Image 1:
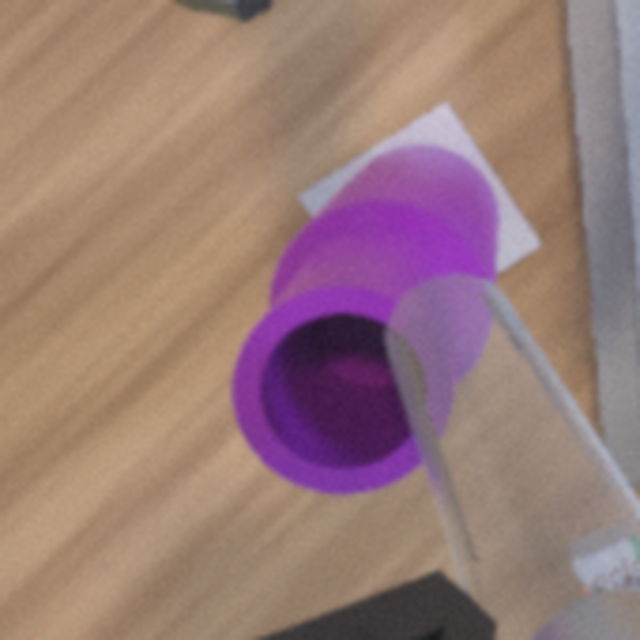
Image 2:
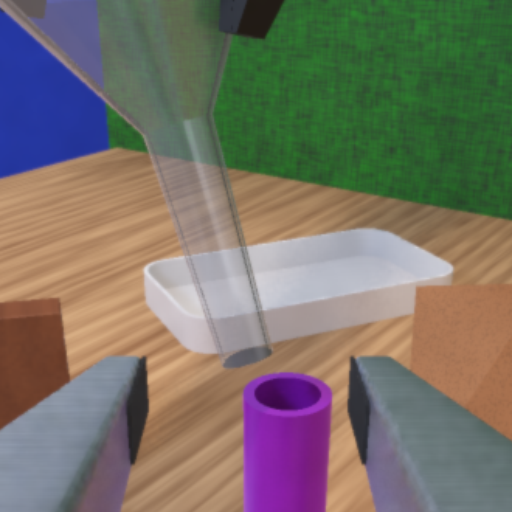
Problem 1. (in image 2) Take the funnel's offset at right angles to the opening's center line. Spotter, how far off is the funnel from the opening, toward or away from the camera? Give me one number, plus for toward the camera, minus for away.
+10.0 mm

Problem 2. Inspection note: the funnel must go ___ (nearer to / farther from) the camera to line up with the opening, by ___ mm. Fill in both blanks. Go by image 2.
Farther from, 10.0 mm

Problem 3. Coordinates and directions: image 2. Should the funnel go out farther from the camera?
Yes

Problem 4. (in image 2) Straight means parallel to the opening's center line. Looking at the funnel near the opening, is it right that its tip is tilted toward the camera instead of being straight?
Yes

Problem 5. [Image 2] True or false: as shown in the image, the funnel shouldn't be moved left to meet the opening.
True

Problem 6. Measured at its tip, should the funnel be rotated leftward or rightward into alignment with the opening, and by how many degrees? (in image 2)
Leftward, 16°

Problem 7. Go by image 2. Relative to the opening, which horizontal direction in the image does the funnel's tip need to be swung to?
Left

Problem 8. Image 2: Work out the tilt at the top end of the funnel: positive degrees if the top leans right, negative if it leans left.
-16°
